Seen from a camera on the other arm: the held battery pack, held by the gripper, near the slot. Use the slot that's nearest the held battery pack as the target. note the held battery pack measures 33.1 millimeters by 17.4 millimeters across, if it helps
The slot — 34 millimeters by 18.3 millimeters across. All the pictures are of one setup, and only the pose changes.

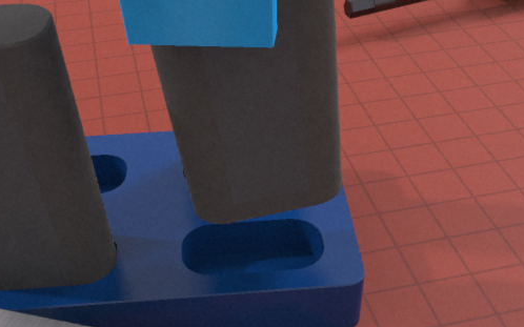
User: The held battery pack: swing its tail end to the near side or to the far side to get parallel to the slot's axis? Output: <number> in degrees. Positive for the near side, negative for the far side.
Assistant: -1

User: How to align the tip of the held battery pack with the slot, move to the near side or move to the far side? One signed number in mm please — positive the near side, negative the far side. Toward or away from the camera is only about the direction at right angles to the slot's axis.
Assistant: 0.3

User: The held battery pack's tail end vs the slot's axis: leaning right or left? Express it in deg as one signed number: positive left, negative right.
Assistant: 5

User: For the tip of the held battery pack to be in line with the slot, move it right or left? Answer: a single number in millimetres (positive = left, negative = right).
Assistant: 3.9
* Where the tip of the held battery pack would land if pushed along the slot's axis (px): (268, 244)

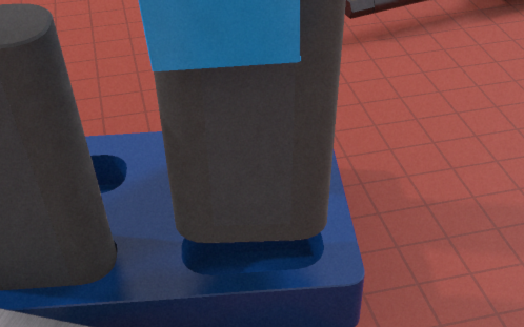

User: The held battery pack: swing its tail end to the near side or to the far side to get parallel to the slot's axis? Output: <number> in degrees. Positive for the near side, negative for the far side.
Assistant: -1

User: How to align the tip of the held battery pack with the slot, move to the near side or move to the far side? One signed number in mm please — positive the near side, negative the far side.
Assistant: -5.1

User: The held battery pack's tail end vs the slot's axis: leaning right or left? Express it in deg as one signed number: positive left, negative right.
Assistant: -1

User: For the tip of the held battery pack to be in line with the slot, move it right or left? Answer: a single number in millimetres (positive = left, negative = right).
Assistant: 0.1
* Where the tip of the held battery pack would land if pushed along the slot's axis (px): (253, 260)

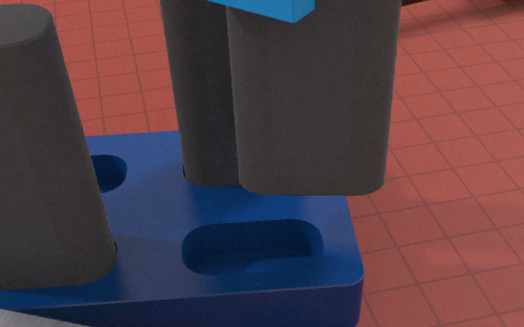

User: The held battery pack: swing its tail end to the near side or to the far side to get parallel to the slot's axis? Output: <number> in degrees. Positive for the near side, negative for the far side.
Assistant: 6

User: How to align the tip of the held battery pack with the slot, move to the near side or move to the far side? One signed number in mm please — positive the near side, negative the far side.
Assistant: 6.7

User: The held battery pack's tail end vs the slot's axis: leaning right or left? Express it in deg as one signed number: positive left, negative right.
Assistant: 1

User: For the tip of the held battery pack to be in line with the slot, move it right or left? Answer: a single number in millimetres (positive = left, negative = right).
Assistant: 14.1
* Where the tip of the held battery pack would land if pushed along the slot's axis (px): (310, 226)
